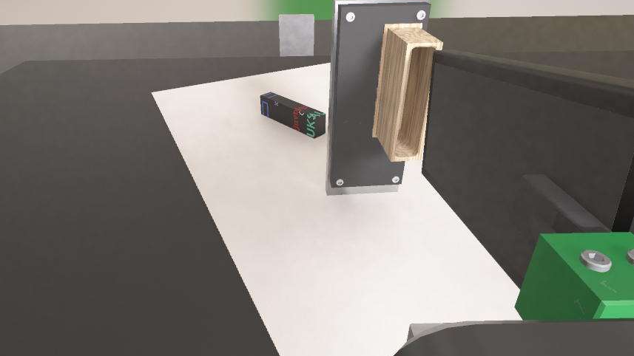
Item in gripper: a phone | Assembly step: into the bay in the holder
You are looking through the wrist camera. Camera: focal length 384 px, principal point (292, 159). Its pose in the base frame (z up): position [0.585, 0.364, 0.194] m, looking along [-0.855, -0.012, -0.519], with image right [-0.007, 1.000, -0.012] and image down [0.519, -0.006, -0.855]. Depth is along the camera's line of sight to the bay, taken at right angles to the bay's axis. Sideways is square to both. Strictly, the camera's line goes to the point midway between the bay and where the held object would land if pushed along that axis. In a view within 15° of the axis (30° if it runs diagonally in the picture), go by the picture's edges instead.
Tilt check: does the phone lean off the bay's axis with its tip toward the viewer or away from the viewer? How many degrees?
11° away

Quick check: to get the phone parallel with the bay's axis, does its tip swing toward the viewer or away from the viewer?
toward

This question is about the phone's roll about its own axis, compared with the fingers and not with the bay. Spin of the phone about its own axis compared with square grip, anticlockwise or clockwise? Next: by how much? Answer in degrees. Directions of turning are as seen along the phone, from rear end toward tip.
0°

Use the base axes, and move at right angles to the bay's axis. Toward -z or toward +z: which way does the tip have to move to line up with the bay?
-z

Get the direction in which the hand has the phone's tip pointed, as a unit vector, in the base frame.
[-0.98, 0.00, -0.20]

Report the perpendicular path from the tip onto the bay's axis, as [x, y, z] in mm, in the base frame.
[0.1, -1.7, -5.7]

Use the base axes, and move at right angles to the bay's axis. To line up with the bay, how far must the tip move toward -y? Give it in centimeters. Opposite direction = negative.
0.17

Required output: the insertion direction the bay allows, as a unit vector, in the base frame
[-1.00, -0.08, 0.00]

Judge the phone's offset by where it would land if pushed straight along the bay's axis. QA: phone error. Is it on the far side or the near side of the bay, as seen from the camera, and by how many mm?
Near side, 2.9 mm

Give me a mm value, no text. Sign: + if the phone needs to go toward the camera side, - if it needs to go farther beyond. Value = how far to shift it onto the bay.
-2.9

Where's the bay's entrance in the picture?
(414, 107)

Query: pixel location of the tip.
(436, 115)

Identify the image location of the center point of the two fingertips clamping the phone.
(557, 197)

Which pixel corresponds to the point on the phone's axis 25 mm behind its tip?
(457, 128)

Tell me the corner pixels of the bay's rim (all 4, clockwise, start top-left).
(411, 47), (438, 46), (417, 157), (394, 158)

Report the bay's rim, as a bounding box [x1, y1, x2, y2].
[394, 46, 438, 158]

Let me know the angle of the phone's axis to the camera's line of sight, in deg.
24

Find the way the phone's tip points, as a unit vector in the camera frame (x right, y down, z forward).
[0.00, -0.34, 0.94]

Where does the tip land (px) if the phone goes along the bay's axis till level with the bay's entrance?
(419, 97)

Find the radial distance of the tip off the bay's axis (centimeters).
0.60
